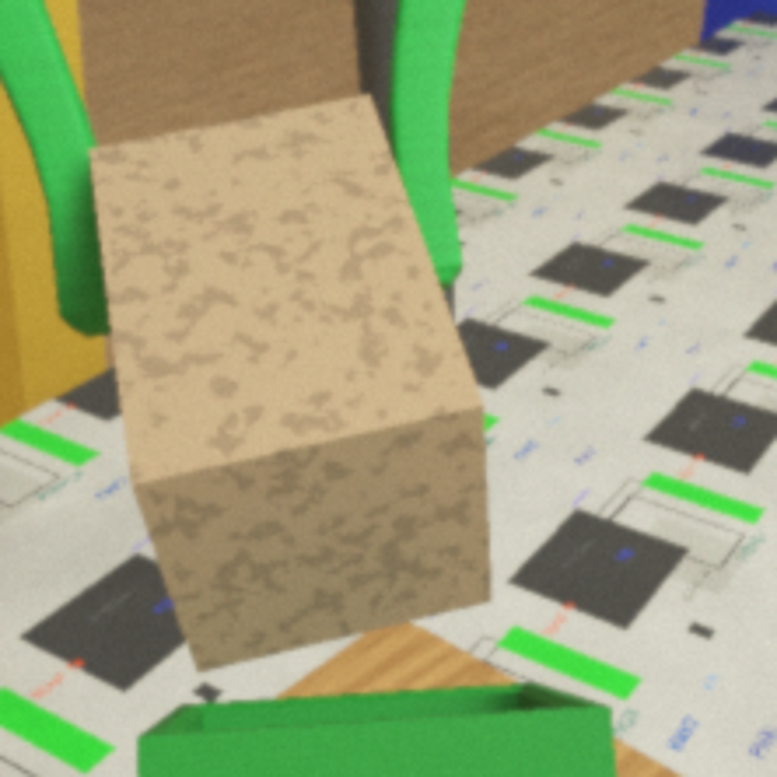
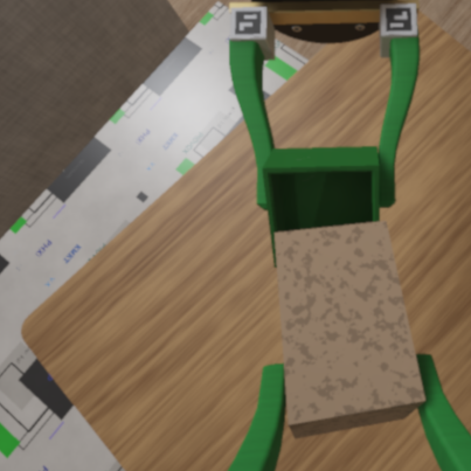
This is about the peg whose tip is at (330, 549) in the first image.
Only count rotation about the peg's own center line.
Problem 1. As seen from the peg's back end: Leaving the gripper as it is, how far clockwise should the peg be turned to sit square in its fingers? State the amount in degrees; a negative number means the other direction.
-2
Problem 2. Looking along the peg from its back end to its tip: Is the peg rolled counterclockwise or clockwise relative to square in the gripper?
clockwise
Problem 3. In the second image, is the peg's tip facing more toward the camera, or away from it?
away
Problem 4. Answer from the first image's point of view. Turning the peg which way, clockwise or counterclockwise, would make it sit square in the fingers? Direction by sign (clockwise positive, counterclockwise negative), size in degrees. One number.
2
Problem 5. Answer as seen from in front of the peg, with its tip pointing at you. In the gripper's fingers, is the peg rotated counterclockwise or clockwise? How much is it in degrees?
2 deg counterclockwise
